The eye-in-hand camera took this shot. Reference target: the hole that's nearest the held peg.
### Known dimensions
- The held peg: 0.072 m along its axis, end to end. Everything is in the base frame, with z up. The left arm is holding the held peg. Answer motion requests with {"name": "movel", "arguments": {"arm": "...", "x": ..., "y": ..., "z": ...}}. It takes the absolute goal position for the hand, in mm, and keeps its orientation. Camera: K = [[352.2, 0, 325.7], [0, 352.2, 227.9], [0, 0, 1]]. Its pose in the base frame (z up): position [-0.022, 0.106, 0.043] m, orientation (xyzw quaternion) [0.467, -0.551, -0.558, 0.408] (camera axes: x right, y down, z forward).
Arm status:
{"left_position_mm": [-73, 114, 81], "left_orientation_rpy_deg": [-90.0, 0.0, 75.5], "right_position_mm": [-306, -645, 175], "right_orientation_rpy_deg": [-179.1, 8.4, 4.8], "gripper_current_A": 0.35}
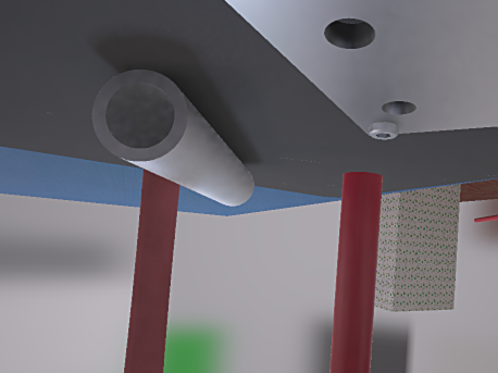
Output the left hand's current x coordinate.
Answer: -73
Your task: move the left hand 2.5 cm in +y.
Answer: {"name": "movel", "arguments": {"arm": "left", "x": -73, "y": 139, "z": 81}}
